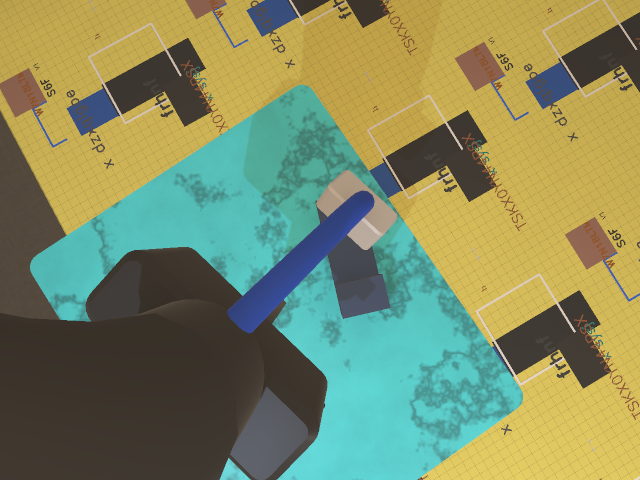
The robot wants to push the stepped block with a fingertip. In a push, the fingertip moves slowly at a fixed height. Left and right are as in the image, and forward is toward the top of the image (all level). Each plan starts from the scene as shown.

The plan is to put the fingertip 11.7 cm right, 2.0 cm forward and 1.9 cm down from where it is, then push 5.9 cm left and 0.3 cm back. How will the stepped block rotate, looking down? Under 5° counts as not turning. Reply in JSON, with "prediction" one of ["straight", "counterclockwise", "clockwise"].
{"prediction": "clockwise"}

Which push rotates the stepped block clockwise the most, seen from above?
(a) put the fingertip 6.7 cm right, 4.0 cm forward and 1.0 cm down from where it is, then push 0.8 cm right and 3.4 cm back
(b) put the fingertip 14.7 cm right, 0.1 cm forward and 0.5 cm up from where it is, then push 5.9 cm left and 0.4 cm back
(b)

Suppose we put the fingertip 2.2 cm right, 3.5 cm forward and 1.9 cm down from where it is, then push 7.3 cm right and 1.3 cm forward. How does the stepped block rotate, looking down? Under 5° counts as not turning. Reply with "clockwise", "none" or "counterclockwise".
clockwise
